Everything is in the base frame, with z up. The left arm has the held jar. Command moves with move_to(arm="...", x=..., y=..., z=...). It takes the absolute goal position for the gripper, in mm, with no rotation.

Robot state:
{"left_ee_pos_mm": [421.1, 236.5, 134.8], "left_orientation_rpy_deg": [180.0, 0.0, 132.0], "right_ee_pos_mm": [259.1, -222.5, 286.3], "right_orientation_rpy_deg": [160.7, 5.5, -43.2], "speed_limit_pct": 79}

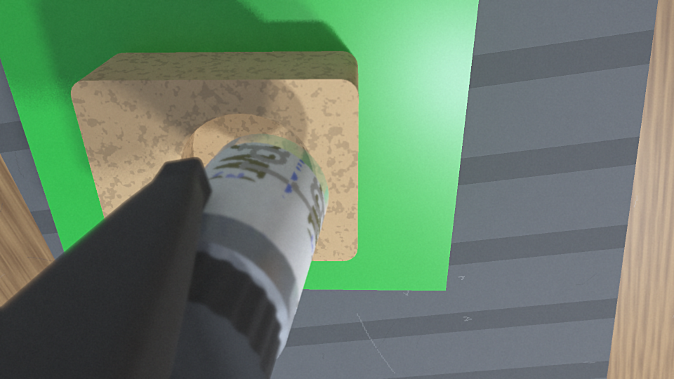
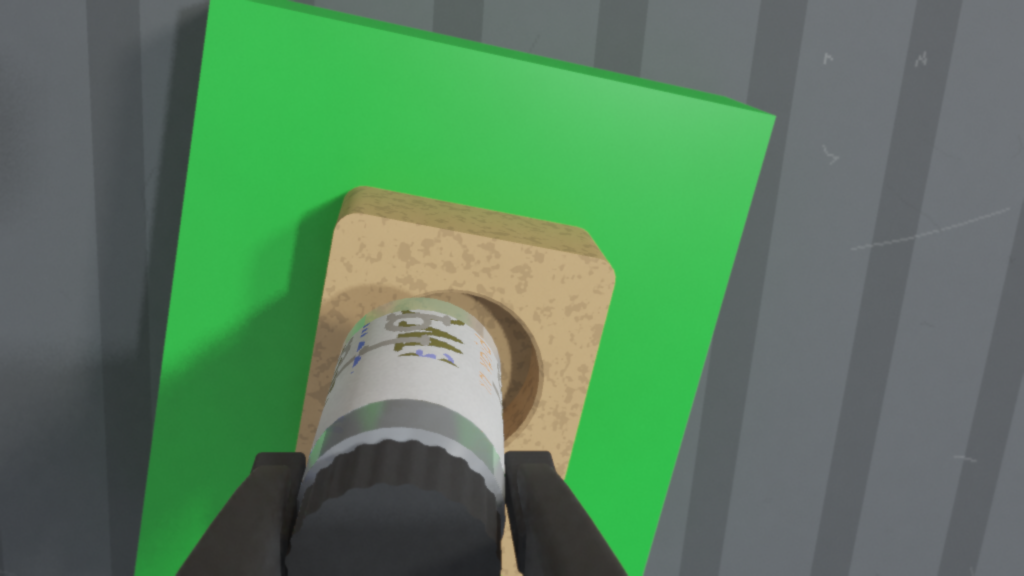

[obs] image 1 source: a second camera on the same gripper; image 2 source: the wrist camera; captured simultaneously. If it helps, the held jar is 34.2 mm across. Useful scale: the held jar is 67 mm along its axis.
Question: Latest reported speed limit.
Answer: 79%

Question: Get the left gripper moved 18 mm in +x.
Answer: move_to(arm="left", x=439.1, y=236.5, z=134.8)
